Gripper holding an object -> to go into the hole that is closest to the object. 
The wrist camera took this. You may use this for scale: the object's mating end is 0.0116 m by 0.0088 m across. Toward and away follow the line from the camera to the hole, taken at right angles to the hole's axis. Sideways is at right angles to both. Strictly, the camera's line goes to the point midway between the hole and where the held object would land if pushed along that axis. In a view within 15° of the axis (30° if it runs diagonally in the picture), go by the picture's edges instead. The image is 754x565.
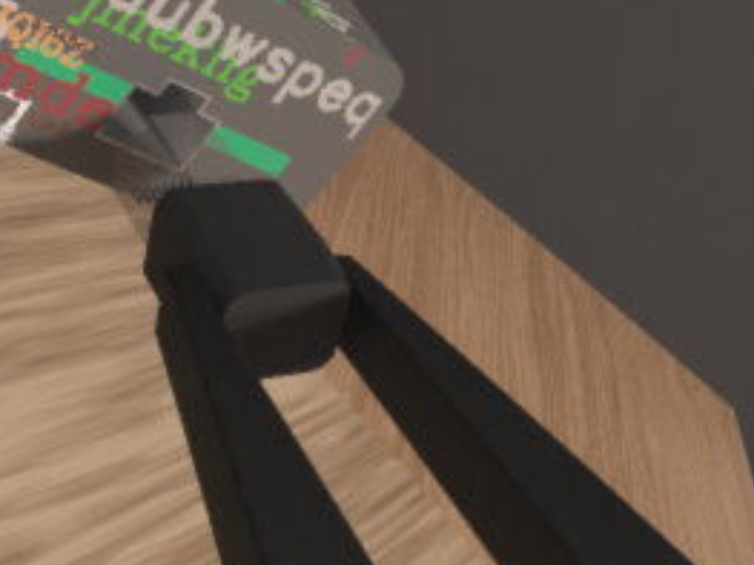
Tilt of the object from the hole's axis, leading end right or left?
left
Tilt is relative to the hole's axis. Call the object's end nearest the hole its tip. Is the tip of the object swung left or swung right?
It's swung left.
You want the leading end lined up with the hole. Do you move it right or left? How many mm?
right, 1 mm
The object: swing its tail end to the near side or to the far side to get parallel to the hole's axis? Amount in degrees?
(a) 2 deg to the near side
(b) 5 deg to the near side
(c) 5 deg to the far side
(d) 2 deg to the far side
c
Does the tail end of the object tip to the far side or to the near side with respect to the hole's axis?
near side
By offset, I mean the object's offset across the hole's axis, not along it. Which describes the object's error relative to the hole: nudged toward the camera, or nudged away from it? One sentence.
It's nudged away from the camera.
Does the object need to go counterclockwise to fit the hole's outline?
No
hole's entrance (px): (158, 128)
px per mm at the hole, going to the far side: 6.7
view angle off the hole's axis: 41 deg
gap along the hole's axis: 4 mm
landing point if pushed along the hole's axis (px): (153, 138)
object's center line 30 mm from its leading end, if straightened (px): (246, 347)
